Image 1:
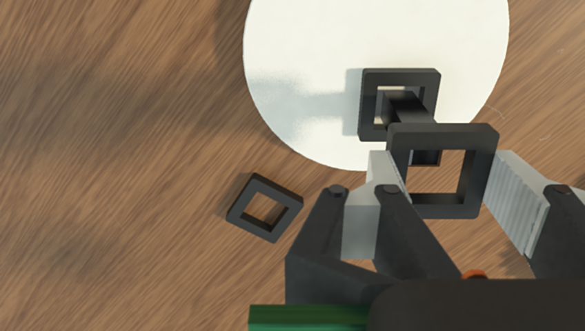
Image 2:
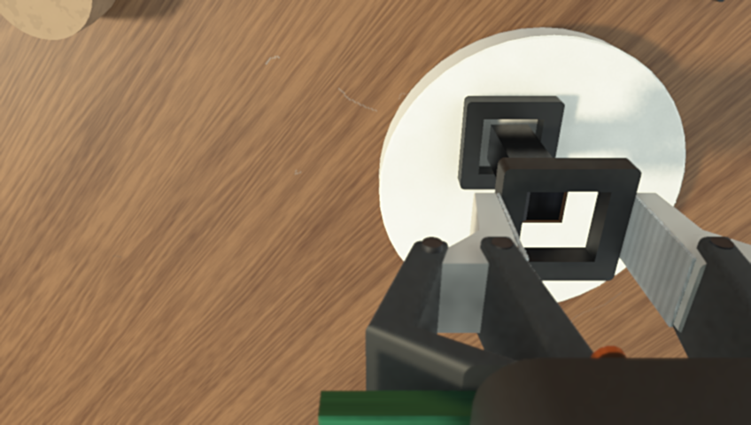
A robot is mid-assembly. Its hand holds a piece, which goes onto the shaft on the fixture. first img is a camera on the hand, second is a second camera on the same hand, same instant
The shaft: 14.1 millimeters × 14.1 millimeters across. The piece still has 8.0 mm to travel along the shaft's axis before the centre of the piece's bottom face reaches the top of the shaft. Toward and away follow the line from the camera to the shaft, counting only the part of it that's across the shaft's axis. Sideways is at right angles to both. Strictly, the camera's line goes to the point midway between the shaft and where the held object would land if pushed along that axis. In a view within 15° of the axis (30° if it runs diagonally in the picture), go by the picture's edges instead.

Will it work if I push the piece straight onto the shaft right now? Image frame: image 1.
Yes. It's lined up and straight, so guide it straight on.
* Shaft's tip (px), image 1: (426, 153)
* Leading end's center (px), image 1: (431, 167)
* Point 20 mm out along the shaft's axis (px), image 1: (442, 180)
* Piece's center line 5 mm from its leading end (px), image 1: (435, 174)
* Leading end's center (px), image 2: (553, 214)
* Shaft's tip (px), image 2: (544, 206)
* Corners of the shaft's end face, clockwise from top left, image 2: (530, 191), (564, 191), (558, 220), (525, 220)
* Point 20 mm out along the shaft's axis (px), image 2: (565, 241)
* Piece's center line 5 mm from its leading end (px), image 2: (559, 223)
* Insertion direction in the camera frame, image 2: [0.00, -0.49, 0.87]
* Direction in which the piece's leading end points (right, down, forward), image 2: [0.00, -0.49, 0.87]
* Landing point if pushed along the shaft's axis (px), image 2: (545, 201)
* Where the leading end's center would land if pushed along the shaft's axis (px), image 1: (425, 156)

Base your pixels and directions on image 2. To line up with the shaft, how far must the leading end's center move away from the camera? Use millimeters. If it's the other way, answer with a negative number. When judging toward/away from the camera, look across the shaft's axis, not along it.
1.3
